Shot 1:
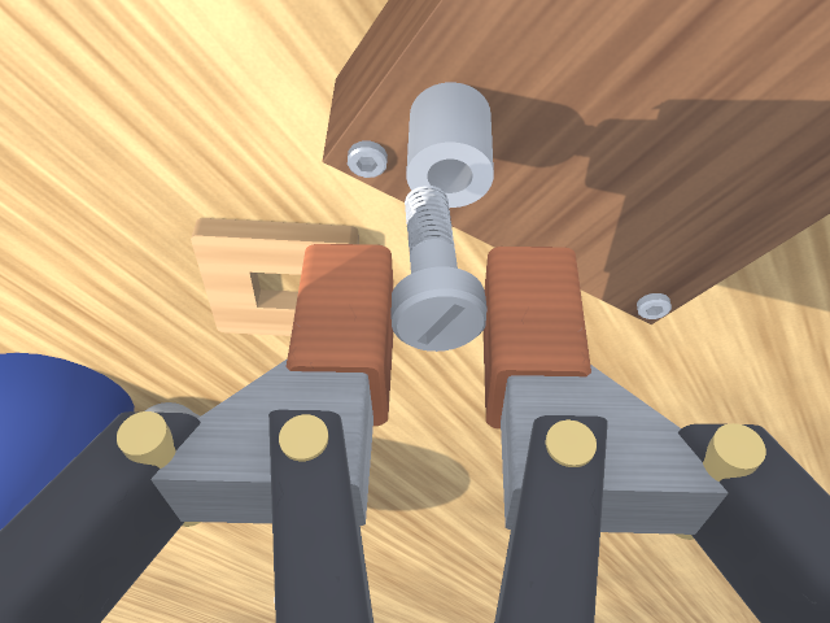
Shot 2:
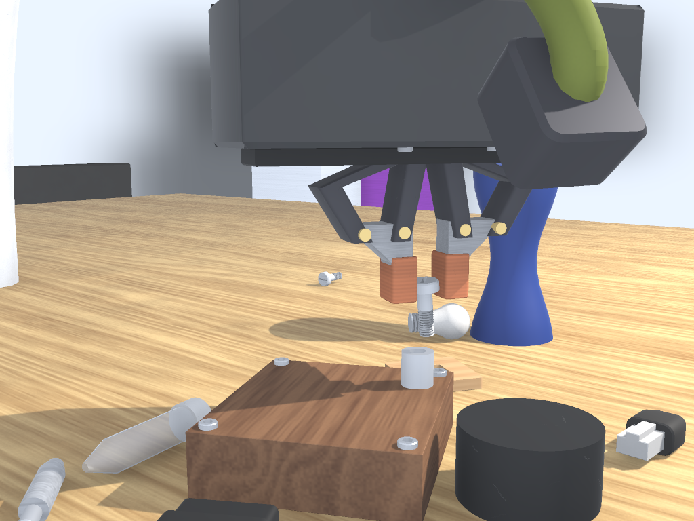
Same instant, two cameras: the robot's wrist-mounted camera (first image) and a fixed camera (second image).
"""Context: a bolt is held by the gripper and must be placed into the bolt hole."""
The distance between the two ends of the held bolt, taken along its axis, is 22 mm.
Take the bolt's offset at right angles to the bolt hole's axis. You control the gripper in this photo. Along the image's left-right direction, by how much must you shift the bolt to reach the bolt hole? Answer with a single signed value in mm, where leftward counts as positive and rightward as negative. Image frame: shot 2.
+3.5 mm
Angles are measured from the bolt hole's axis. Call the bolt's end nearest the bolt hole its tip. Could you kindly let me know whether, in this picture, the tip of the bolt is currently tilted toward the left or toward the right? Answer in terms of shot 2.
The tip is tilted toward the right.
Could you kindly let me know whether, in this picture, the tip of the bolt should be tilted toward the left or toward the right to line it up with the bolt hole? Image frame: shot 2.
The tip should be tilted toward the left.
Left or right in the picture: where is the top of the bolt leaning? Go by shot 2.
Left
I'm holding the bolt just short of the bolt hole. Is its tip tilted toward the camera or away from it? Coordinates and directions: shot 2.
Away from the camera.
